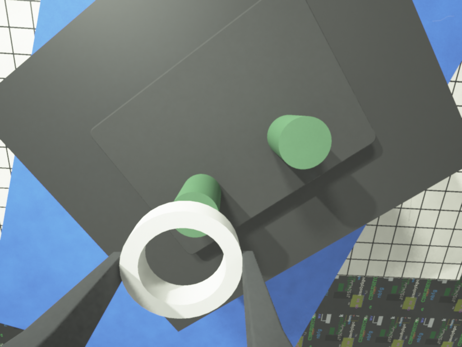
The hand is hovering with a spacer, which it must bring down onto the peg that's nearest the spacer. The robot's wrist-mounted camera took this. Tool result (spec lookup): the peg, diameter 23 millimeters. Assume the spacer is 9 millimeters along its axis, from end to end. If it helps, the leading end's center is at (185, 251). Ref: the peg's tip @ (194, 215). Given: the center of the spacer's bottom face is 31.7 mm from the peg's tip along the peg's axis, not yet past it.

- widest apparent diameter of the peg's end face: 49 px
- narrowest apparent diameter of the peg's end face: 45 px
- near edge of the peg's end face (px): (201, 193)
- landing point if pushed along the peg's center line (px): (197, 213)
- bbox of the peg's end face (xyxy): [169, 192, 218, 237]
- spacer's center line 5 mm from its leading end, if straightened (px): (182, 260)
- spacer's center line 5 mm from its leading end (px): (183, 260)
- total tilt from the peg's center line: 5°
